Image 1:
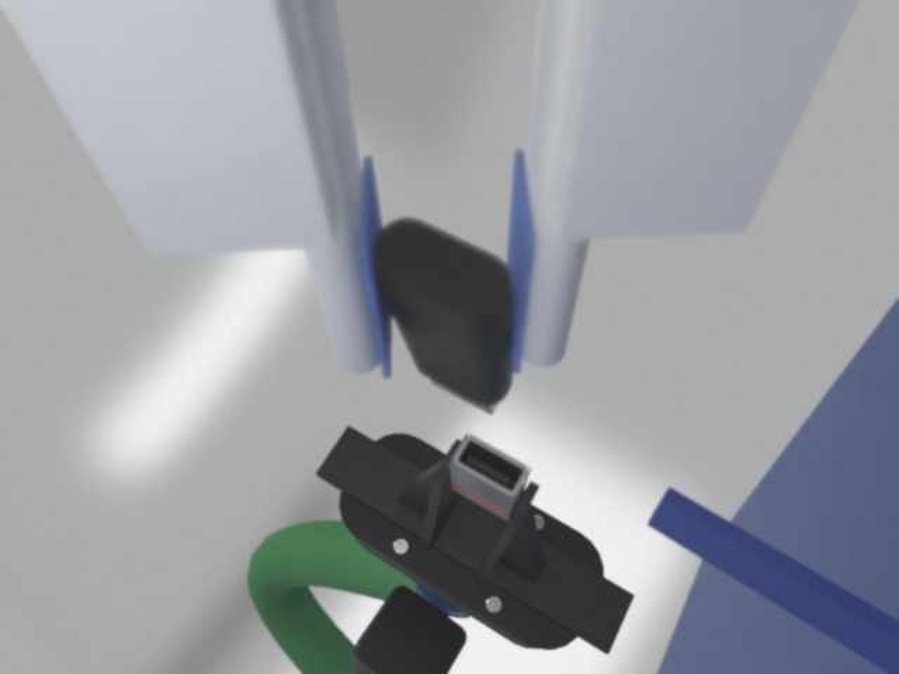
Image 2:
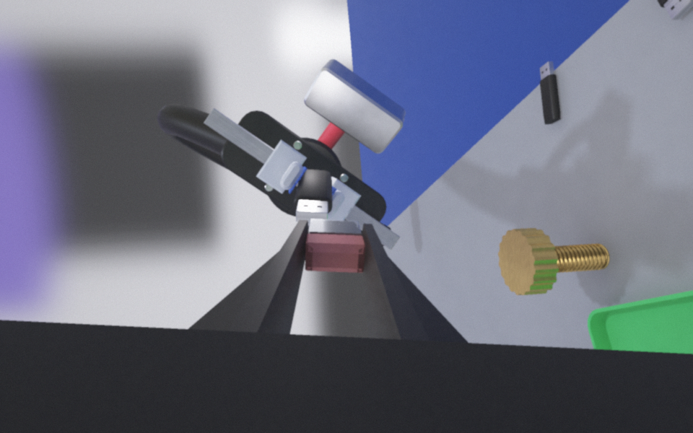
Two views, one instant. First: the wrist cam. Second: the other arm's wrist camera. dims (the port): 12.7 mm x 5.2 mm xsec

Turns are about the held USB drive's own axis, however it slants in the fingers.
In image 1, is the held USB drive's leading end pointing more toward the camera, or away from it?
Away
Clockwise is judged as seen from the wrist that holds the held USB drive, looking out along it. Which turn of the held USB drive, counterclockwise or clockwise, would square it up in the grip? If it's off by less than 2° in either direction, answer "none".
Counterclockwise
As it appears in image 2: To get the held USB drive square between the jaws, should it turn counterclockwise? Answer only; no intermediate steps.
No
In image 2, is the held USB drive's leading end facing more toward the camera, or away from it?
Toward
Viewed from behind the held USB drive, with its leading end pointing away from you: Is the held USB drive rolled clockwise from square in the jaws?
Yes
